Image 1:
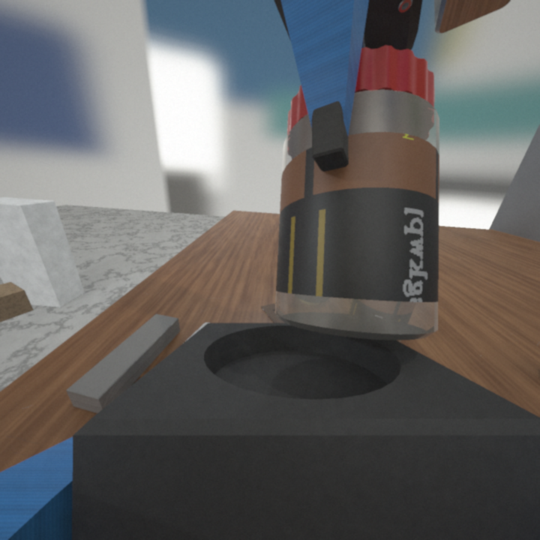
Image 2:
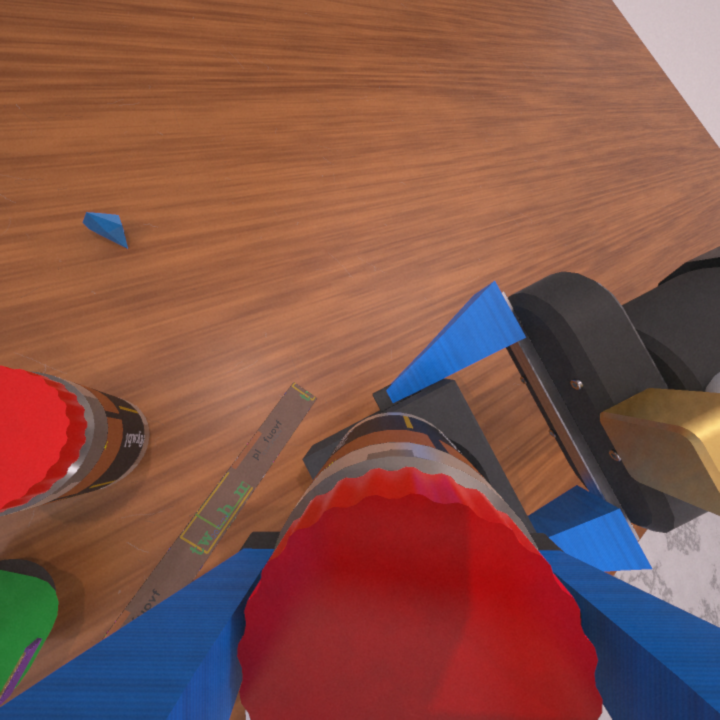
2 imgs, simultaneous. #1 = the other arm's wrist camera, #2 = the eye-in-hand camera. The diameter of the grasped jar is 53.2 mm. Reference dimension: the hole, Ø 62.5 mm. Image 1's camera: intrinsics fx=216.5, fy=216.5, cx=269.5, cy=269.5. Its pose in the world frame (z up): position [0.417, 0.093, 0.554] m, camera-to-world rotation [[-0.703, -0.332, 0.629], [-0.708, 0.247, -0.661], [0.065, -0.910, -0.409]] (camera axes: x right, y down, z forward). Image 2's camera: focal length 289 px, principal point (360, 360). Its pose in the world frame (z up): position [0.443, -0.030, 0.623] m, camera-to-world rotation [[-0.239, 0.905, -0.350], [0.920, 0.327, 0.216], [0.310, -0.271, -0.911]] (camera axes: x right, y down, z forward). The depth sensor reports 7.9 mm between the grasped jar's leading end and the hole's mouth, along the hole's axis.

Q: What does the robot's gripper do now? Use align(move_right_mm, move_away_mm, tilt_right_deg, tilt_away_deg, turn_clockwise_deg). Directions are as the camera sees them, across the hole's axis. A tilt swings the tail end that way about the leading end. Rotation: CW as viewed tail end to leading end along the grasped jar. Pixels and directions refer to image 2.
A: align(7.2, 17.9, 3, 2, 0)
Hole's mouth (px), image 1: (296, 347)
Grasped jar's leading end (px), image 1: (346, 322)
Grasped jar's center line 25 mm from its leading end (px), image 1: (348, 254)
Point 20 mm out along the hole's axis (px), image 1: (296, 289)
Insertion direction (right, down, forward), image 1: [0.00, 1.00, -0.01]
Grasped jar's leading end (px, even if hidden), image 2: (395, 476)
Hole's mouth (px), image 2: (421, 504)
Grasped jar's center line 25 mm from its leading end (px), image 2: (396, 503)
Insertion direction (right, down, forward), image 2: [0.03, 0.02, 1.00]
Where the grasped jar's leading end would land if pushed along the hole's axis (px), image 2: (393, 469)
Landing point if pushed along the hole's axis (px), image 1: (346, 343)
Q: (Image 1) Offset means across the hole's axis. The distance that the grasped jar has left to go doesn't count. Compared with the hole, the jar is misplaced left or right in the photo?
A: Right
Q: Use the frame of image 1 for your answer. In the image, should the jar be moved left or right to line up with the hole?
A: Left
